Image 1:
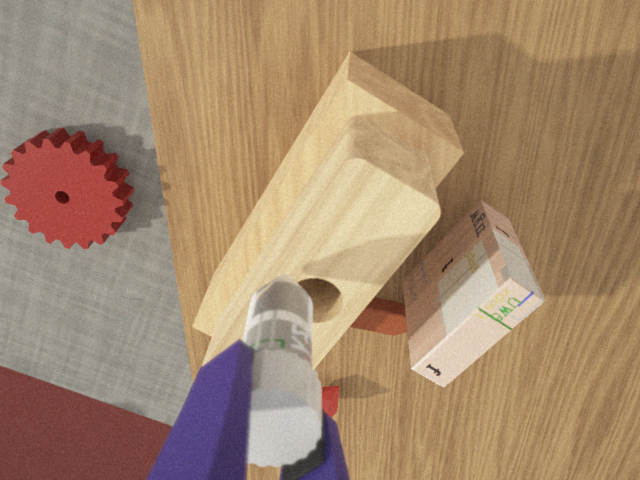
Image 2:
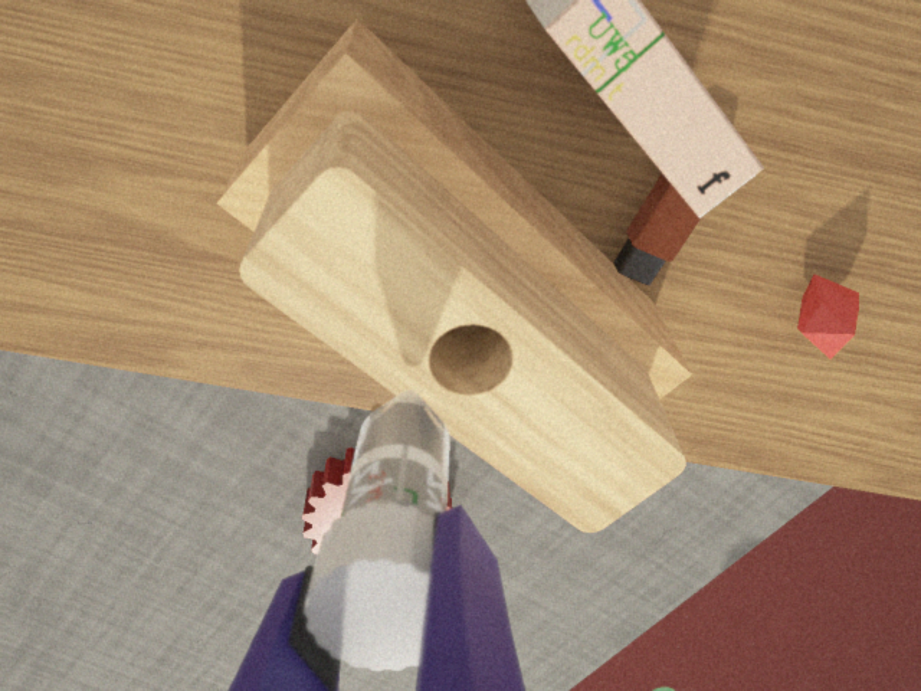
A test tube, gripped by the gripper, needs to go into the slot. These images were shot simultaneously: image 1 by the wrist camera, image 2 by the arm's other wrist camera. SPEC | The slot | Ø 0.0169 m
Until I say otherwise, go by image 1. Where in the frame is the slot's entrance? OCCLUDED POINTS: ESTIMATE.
(315, 300)
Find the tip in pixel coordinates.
(284, 279)
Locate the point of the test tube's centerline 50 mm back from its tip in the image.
(271, 403)
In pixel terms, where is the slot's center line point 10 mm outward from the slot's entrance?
(312, 322)
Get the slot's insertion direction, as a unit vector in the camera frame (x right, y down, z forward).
[0.07, -0.51, 0.86]
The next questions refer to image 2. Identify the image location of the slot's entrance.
(470, 360)
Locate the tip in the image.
(410, 398)
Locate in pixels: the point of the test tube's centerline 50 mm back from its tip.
(385, 580)
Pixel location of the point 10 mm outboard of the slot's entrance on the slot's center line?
(473, 389)
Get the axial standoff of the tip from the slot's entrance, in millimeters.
4.6 mm
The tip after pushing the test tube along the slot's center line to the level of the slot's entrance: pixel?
(410, 385)
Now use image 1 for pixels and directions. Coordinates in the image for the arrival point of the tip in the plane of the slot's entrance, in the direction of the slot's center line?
(286, 270)
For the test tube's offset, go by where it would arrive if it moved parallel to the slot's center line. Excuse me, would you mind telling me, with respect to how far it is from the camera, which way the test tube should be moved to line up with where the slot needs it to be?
Farther from the camera
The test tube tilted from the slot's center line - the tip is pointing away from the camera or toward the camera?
Away
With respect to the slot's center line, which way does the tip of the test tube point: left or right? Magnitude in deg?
Left, 3.3°
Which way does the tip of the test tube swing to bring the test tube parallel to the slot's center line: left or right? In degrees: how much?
Right, 3.3°
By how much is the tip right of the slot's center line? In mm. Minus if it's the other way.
-9.9
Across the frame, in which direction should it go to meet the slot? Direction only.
right
